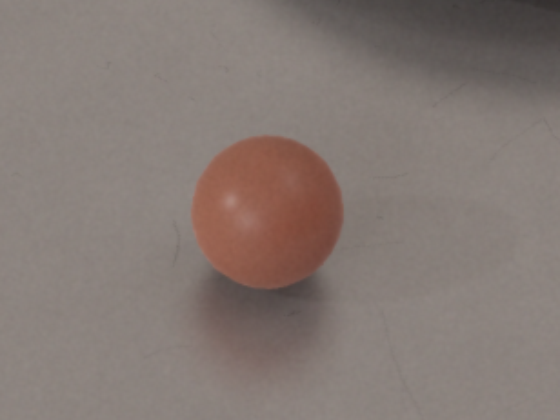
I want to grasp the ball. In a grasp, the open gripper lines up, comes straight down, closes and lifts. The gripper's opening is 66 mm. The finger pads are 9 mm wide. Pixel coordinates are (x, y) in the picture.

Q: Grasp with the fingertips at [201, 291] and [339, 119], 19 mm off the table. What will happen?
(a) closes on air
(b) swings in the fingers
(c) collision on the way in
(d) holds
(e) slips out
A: d
